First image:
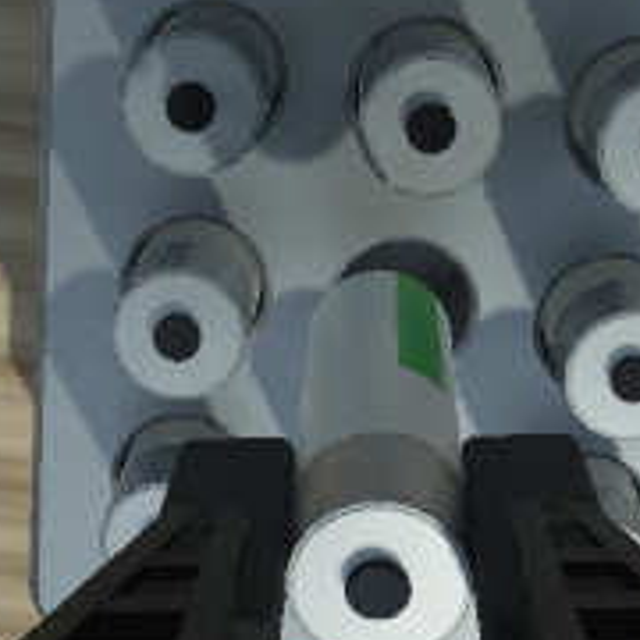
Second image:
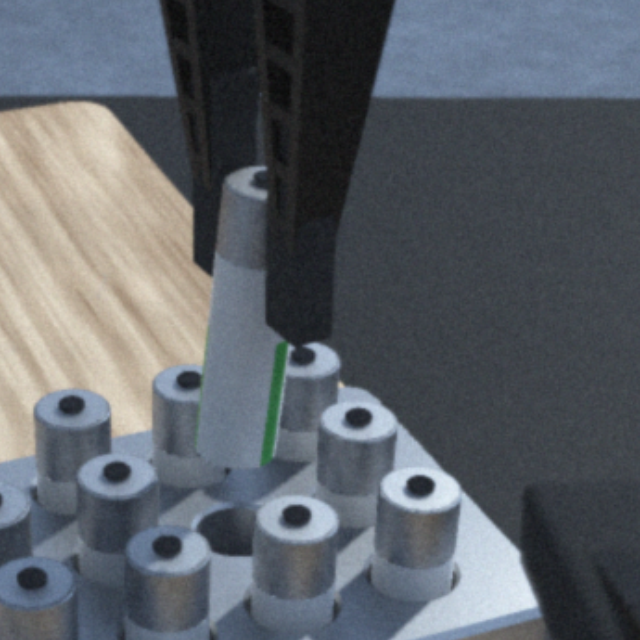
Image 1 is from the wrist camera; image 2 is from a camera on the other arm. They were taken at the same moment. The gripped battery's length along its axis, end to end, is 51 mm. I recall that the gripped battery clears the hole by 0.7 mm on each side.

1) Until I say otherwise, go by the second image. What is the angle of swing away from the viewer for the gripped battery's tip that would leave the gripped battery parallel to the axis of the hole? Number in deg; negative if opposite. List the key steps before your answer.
If it were straight, the gripped battery would be seen about 57° from end-on
It's seen about 59° from end-on
Its rear end leans 59 - 57 = 2° away from the viewer, so its tip points toward the viewer
Final answer: 2
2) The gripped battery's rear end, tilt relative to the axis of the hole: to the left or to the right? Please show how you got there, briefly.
Tip at (234, 449)
30 mm back along its center line: (254, 295)
If it were straight, that would be at (238, 298)
The difference has a component of 15.0 px to the right
At about 6.03 px/mm, that's 15.0 / 6.03 = 2.5 mm
Its rear end leans asin(2.5 / 30) = 5° that way, so its tip points to the left
Final answer: right
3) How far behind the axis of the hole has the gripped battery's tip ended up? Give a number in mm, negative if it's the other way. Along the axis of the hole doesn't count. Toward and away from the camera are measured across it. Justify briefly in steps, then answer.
The second image: tip at (234, 449), hole at (237, 528)
The first image: tip at (379, 336), hole at (402, 308)
Let g be the gap along the axis, d the offset away from the second image's camera, and s the offset to the right in the second image
s ≈ -1.0 mm
In the second image it looks 14.0 mm out along the axis: 0.81 g + 0.59 d = 14.0
In the first image it looks -2.5 mm across the axis (right is positive): 0.83 d - 0.56 s = -2.5
Solving: g = 20.0 mm, d = -3.7 mm
Final answer: -3.7
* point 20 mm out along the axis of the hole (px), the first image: (405, 362)
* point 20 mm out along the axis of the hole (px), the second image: (240, 437)
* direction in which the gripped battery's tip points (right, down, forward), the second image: [-0.08, 0.82, 0.56]
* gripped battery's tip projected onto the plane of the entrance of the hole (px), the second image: (232, 540)
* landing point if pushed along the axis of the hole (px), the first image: (378, 285)
